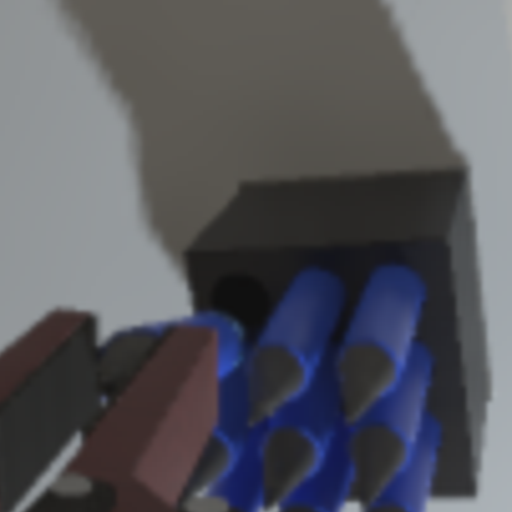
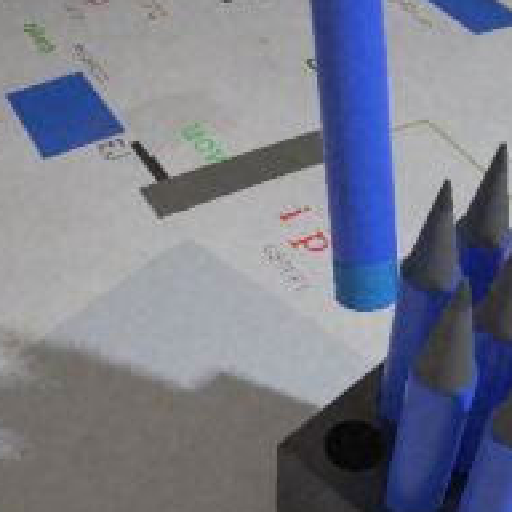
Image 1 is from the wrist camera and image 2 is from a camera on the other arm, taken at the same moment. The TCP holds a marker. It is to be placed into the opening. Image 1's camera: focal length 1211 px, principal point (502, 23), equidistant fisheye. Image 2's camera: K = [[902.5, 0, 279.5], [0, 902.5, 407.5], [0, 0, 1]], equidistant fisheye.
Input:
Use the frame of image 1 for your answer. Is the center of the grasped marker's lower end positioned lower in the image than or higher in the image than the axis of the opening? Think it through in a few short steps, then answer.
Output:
Leading end at (214, 343), opening at (240, 301)
Gap along the axis ≈ 45.2 mm
Pushed straight in, it lands at (258, 279)
Its miss has a component of 23.5 px toward the top of the picture
Scale that way ≈ 3.55 px/mm
Offset = 23.5 / 3.55 = 6.6 mm
Answer: Higher

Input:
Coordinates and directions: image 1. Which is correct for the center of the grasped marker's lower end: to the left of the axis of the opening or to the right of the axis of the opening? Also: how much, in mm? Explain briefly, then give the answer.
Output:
Leading end at (214, 343), opening at (240, 301)
Gap along the axis ≈ 45.2 mm
Pushed straight in, it lands at (258, 279)
Its miss has a component of 19.6 px to the right
Scale that way ≈ 3.7 px/mm
Offset = 19.6 / 3.7 = 5.3 mm
Answer: Right, 5.3 mm

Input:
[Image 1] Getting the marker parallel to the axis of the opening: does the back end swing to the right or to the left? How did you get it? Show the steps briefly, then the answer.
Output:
Leading end at (214, 343)
50 mm back along its center line: (177, 357)
If it were straight, that would be at (147, 440)
The difference has a component of 33.3 px to the right
At about 5.07 px/mm, that's 33.3 / 5.07 = 6.6 mm
Its back end leans asin(6.6 / 50) = 8° that way, so its leading end points to the left
Answer: Left

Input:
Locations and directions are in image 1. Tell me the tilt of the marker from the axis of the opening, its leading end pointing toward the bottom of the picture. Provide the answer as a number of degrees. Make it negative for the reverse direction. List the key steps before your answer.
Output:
Leading end at (214, 343)
50 mm back along its center line: (177, 357)
If it were straight, that would be at (147, 440)
The difference has a component of 79.1 px toward the top of the picture
At about 4.78 px/mm, that's 79.1 / 4.78 = 16.5 mm
Its back end leans asin(16.5 / 50) = 19° that way, so its leading end points toward the bottom of the picture
Answer: 19
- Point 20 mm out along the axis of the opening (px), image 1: (221, 329)
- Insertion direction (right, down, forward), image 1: [0.03, -0.13, 0.99]
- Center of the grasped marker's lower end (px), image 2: (367, 299)
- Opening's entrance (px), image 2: (354, 445)
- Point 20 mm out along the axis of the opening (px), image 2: (361, 397)
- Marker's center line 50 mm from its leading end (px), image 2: (352, 80)
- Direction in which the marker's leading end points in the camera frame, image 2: [0.10, 0.84, 0.54]
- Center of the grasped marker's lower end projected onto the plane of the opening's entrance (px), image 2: (352, 418)

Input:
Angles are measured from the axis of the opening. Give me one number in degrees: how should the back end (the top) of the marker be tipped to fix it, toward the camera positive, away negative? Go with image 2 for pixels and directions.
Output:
+19°

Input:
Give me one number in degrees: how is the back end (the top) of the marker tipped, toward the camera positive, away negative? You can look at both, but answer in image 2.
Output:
-19°
